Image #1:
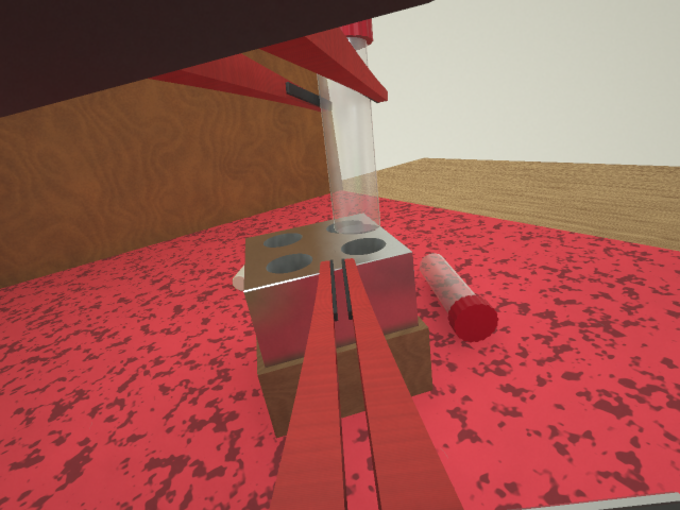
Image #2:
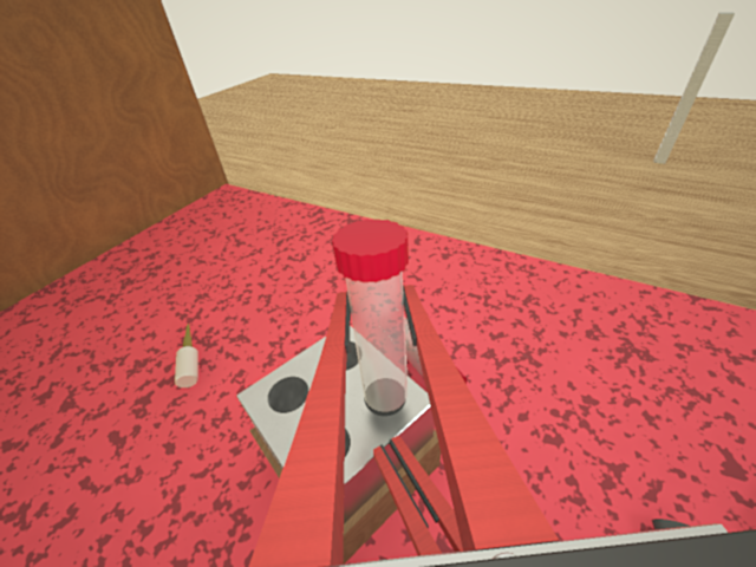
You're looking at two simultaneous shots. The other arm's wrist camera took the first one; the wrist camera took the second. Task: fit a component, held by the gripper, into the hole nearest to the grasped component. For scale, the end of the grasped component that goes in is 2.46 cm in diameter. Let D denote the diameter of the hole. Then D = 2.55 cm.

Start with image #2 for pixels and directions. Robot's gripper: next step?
Tilt the component's rear end 6° to the near side, pivoting on its tip. Shift the component 0.6 mm left and 5.9 mm to the far side. Then push it straight in.
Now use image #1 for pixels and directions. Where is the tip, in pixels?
[357, 229]
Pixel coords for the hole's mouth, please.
[363, 246]
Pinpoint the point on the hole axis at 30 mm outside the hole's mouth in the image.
[356, 193]
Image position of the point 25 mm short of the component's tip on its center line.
[353, 181]
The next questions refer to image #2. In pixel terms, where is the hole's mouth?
[385, 396]
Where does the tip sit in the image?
[385, 393]
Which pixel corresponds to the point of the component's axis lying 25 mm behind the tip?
[382, 363]
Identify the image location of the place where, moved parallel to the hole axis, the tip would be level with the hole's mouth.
[387, 405]
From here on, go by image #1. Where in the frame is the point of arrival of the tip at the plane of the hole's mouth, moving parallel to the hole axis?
[360, 250]
